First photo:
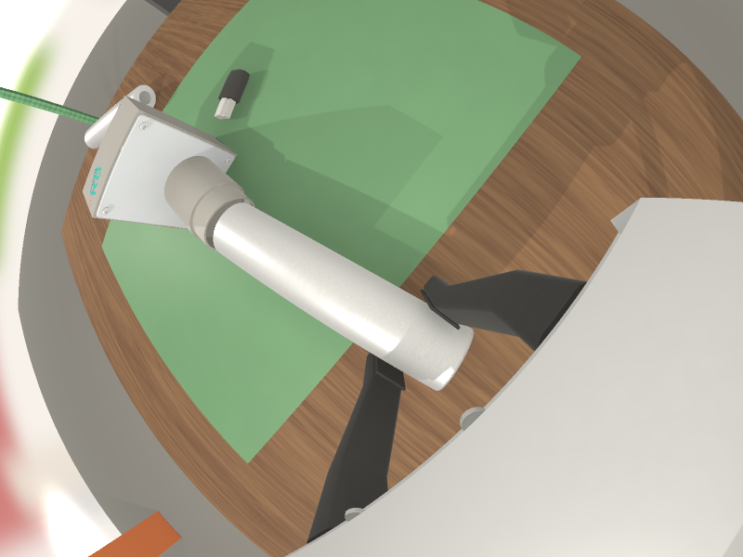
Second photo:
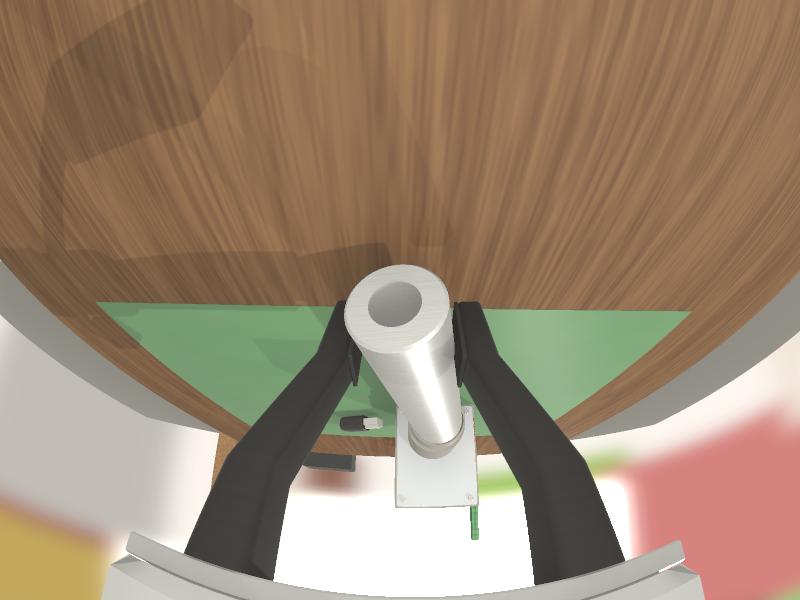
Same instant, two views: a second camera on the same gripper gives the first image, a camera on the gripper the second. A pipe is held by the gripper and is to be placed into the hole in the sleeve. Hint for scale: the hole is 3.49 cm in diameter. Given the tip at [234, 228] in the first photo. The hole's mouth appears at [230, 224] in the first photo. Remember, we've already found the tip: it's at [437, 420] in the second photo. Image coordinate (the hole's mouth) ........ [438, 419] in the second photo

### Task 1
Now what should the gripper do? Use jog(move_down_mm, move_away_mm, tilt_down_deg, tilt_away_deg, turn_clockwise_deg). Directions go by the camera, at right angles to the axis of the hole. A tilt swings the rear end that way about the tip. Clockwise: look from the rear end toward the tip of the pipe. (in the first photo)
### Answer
jog(0.0, 2.1, 9, 3, 0)
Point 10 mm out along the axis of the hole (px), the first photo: [240, 234]
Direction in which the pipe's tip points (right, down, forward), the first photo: [-0.85, -0.48, 0.20]
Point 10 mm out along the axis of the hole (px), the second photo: [439, 415]
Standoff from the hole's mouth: 6.3 mm
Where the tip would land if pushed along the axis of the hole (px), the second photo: [437, 422]
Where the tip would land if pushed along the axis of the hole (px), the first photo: [229, 223]
